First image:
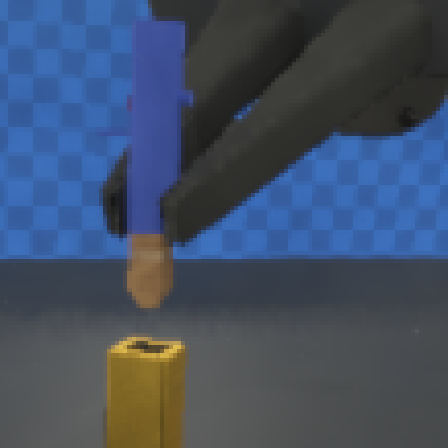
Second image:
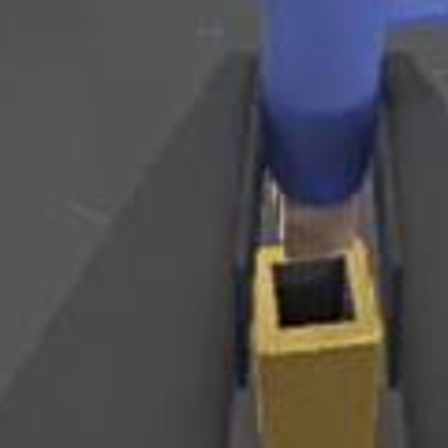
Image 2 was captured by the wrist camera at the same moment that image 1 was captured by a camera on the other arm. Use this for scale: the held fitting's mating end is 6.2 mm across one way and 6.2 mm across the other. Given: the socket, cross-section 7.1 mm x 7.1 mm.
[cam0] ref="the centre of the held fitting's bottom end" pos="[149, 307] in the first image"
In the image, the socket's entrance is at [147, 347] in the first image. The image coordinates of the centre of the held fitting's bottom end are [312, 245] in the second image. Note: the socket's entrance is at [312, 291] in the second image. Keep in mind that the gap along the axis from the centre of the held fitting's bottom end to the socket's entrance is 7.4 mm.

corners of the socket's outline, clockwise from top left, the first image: [122, 349], [137, 340], [172, 345], [159, 354]
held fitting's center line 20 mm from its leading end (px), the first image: [153, 195]
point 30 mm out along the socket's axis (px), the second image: [311, 79]
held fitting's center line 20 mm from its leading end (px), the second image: [318, 108]
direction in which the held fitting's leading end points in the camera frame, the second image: [-0.03, 0.71, 0.70]
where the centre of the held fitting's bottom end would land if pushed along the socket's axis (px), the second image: [312, 291]
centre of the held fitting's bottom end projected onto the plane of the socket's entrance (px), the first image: [147, 347]

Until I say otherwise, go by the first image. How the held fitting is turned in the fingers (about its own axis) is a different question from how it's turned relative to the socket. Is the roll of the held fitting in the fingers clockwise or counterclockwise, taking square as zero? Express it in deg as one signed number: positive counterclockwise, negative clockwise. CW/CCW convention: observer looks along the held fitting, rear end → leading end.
11

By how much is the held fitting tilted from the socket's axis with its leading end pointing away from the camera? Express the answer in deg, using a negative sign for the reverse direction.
-3

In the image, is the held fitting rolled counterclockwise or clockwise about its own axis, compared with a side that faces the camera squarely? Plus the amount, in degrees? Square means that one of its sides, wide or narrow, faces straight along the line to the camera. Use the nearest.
Unclear from this view: probably between 36° clockwise and 19° counterclockwise. A closer look or another angle would help.

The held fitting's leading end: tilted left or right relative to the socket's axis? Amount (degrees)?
0°

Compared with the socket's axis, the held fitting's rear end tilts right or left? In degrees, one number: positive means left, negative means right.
0

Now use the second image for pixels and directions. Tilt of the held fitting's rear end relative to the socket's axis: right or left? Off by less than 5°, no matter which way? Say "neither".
neither
